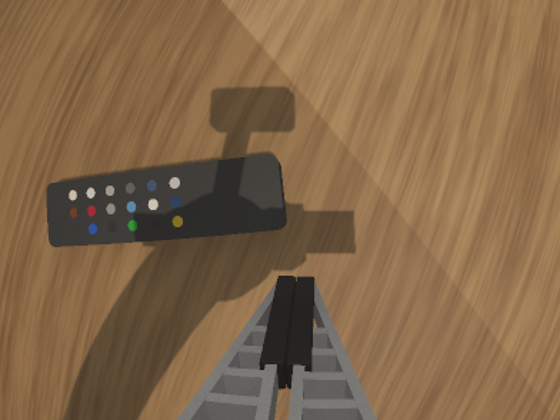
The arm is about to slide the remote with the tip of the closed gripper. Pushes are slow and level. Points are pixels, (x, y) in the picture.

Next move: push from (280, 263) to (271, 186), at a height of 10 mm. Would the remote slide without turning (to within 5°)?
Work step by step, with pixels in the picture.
In the picture, it goes mostly up.
The center of mass is at (153, 205).
The push's line passes right of the center of mass.
Pushing up, right of the center of mass, turns it counterclockwise.
Answer: No
